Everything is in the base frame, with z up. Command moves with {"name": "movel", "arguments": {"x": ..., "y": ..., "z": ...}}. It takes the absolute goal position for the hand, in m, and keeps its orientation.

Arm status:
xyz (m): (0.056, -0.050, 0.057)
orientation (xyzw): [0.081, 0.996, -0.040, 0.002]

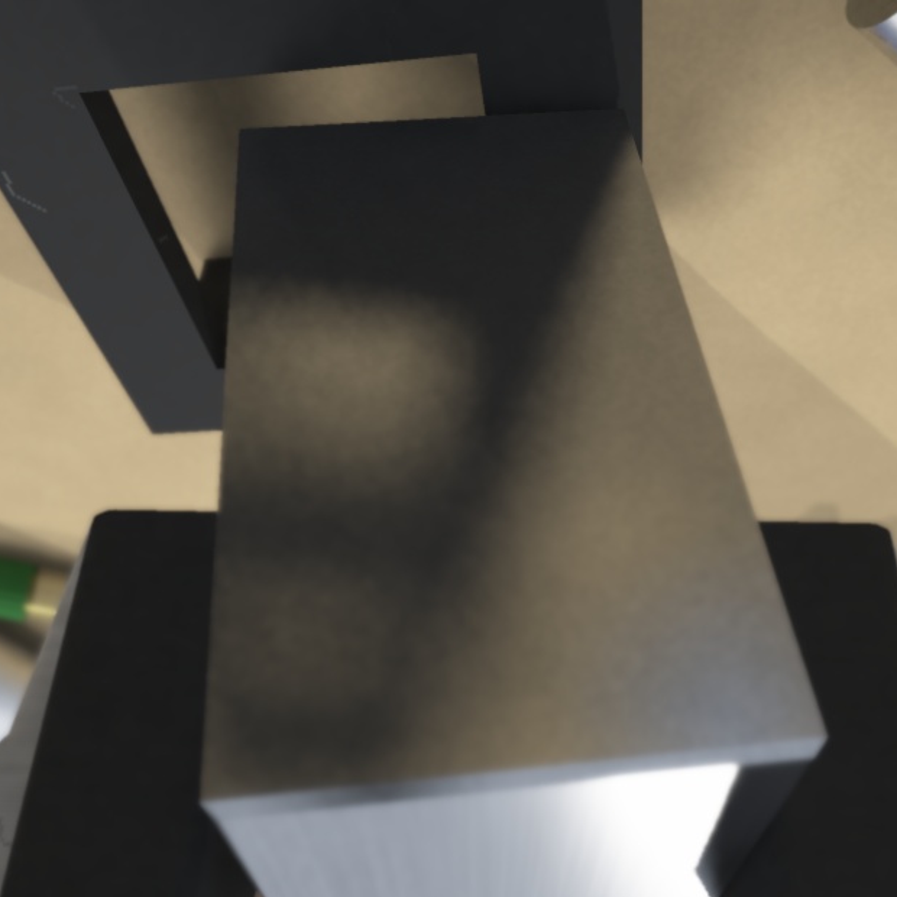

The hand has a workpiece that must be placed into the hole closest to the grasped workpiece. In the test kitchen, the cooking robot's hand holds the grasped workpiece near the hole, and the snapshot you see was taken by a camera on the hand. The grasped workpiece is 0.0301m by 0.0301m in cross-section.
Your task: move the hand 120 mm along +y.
{"name": "movel", "arguments": {"x": 0.056, "y": 0.070, "z": 0.057}}

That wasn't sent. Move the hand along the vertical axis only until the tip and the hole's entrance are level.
{"name": "movel", "arguments": {"x": 0.056, "y": -0.050, "z": 0.055}}

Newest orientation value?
[0.081, 0.996, -0.040, 0.002]
